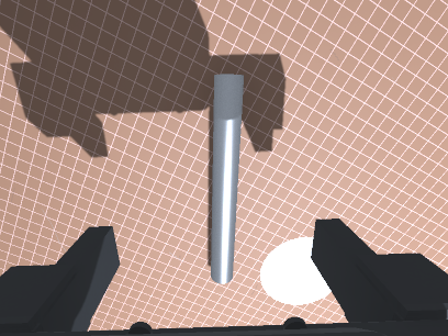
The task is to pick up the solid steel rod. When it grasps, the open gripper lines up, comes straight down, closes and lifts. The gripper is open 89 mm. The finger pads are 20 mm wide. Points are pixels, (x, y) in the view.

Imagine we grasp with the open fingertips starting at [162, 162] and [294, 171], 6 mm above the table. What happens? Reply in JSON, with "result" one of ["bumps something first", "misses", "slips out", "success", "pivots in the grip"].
{"result": "success"}
